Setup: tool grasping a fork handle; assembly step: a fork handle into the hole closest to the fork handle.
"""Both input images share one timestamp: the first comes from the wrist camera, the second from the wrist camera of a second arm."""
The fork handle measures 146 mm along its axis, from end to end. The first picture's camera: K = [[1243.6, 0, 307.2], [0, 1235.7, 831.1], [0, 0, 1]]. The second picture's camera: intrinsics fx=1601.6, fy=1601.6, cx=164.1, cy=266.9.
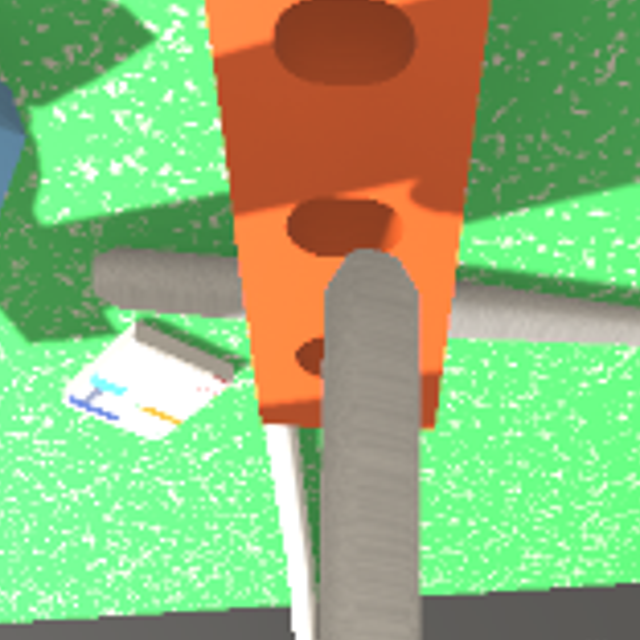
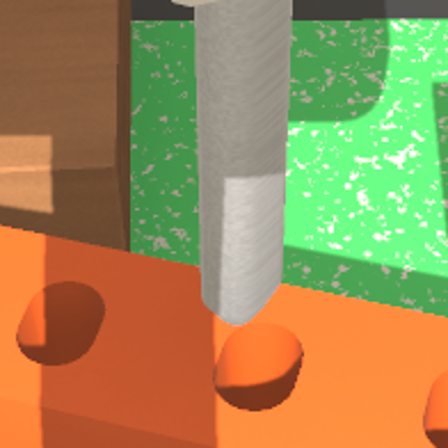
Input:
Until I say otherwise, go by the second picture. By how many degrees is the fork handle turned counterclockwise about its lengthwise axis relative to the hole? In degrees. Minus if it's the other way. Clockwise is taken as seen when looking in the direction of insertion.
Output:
-22
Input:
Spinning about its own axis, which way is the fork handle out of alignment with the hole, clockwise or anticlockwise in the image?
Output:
It's out clockwise.
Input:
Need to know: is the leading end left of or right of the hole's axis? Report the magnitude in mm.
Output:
2 mm left
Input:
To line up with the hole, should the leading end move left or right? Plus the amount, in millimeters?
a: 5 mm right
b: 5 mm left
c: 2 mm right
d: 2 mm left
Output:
c
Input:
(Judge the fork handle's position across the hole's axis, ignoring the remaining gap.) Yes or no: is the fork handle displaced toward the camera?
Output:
No
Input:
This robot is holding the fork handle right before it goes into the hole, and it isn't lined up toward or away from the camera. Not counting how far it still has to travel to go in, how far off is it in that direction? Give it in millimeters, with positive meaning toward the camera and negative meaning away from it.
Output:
-4 mm
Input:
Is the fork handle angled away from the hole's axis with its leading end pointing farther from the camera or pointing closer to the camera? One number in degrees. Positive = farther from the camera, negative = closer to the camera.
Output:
-1
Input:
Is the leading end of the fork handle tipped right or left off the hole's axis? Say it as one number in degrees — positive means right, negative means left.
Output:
-2
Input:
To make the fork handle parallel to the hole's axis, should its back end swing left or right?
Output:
left
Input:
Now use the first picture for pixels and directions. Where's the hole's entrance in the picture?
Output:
[344, 228]
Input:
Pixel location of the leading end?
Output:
[373, 263]
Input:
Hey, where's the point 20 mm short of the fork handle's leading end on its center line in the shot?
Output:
[371, 430]
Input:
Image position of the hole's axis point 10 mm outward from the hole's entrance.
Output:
[340, 306]
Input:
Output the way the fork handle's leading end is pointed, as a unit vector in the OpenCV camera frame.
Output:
[0.02, -0.98, 0.18]
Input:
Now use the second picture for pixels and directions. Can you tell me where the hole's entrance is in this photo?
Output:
[258, 365]
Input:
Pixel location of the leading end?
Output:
[241, 305]
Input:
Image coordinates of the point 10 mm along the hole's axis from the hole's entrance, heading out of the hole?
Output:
[257, 315]
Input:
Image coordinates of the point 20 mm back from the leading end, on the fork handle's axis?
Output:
[242, 190]
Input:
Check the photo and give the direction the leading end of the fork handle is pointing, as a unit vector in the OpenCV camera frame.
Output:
[0.03, 0.65, 0.76]
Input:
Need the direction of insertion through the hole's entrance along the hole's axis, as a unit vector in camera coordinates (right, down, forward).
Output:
[0.06, 0.64, 0.77]
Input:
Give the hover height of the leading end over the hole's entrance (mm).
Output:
7
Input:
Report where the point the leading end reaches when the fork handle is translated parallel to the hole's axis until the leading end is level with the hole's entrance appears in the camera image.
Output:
[243, 339]
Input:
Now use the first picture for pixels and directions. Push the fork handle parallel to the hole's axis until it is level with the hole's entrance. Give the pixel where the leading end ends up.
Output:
[375, 211]
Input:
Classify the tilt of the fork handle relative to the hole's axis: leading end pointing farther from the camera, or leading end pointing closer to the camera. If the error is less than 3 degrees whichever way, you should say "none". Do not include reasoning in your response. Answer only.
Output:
none
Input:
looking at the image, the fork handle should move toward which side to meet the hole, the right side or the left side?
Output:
the left side
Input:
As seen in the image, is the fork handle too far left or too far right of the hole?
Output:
Too far right
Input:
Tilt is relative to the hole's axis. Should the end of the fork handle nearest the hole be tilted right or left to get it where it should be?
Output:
right
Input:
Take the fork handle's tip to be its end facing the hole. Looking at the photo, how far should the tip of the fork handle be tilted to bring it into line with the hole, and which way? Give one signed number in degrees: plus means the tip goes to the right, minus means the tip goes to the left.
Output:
2°
